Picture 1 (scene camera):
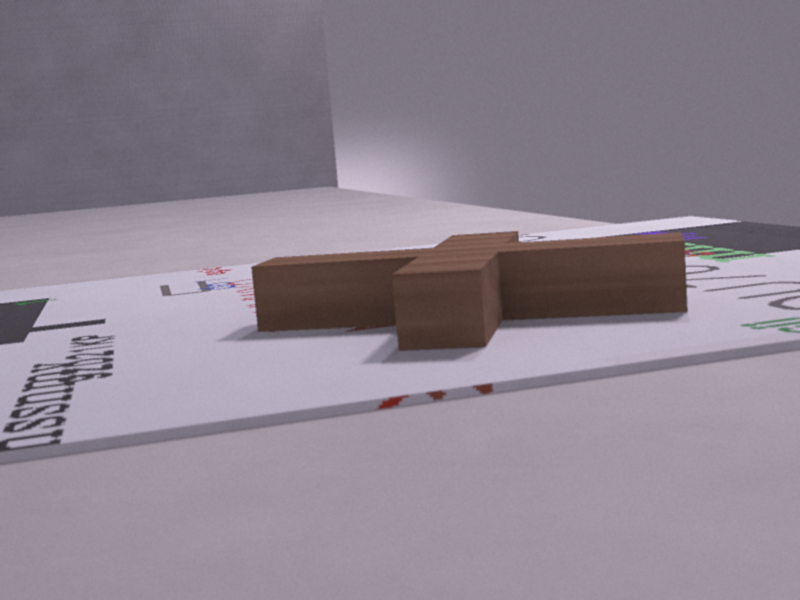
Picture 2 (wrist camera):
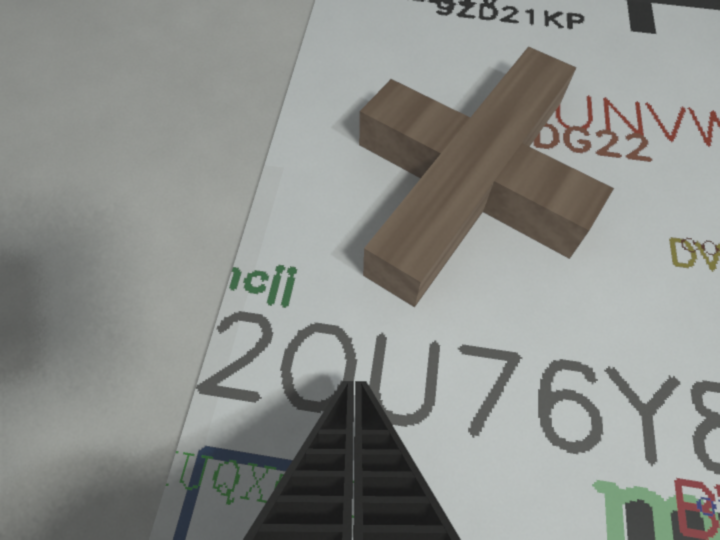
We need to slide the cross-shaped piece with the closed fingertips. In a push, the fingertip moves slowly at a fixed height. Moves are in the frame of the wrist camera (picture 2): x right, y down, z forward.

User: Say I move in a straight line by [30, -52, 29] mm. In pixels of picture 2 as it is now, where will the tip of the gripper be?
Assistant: [439, 233]

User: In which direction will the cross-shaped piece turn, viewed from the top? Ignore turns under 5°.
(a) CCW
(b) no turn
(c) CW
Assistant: b

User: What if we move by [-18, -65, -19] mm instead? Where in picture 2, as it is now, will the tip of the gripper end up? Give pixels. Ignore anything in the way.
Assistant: [284, 171]

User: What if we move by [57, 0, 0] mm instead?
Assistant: [548, 403]
